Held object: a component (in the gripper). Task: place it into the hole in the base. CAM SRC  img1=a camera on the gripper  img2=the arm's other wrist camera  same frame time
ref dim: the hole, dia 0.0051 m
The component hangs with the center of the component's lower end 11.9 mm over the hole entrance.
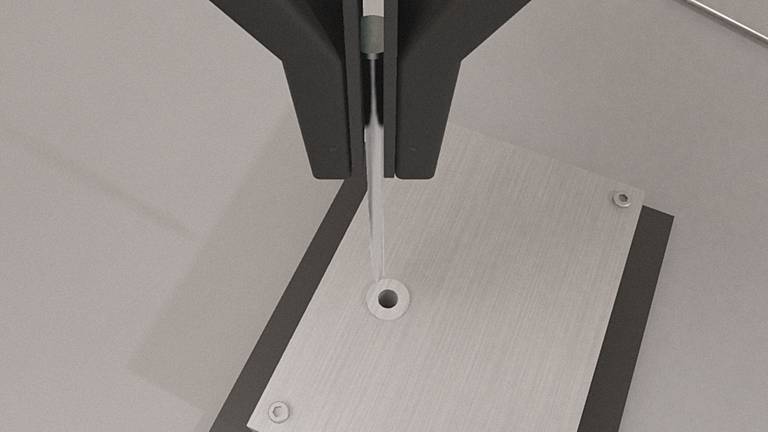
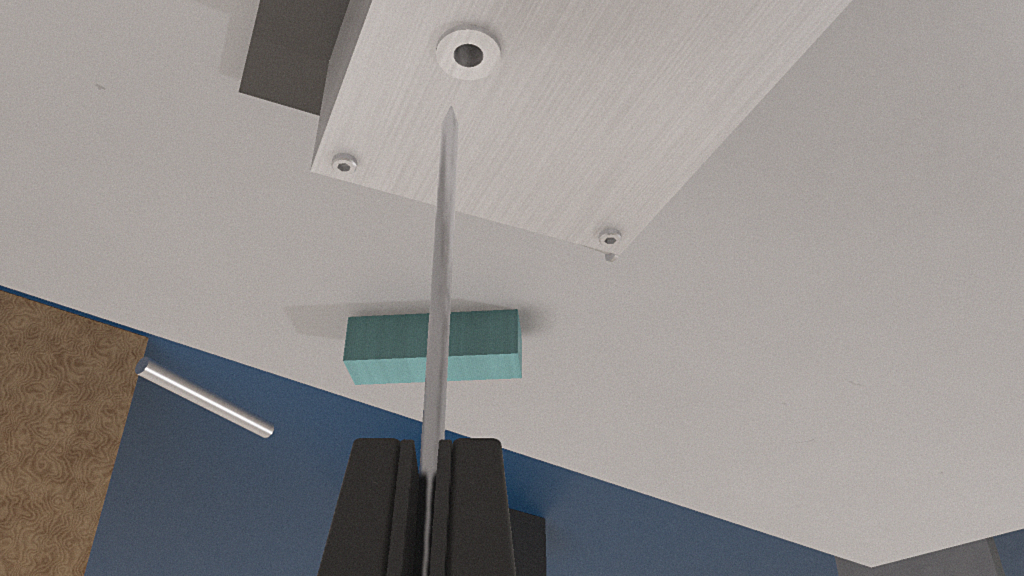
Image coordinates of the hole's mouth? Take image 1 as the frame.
x=387, y=298
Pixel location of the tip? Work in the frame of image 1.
x=377, y=281
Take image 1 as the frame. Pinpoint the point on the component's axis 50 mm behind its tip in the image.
x=375, y=168
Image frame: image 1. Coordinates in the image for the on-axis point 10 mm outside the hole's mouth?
x=388, y=284
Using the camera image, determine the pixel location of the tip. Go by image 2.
x=451, y=106
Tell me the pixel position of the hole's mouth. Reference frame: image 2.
x=468, y=55
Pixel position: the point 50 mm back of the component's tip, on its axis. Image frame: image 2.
x=435, y=387
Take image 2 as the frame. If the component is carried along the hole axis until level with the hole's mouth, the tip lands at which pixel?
x=453, y=56
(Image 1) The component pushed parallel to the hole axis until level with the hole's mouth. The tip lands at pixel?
x=378, y=299
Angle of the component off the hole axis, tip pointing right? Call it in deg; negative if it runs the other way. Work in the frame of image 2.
0
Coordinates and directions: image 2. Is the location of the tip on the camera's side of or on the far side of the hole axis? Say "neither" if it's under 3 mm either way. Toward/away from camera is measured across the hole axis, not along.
neither
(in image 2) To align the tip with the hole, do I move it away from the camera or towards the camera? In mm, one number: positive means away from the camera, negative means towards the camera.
0
